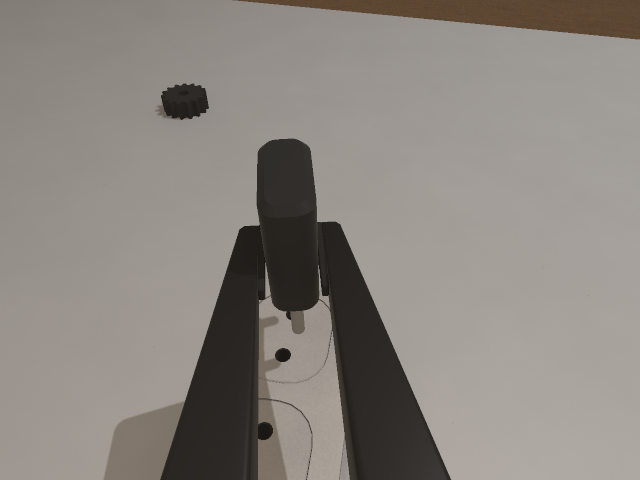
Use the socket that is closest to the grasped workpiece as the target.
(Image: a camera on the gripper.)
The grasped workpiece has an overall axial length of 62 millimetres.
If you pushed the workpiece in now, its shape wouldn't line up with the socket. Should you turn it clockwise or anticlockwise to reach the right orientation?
Turn it clockwise.
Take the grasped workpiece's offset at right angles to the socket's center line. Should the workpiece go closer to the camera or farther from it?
Farther
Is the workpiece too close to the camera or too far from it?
Too close
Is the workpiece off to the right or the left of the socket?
It's off to the right.
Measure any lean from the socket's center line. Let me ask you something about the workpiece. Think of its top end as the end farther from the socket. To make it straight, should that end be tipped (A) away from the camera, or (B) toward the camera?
A
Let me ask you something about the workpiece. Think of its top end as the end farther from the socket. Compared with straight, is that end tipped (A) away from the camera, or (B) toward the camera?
B
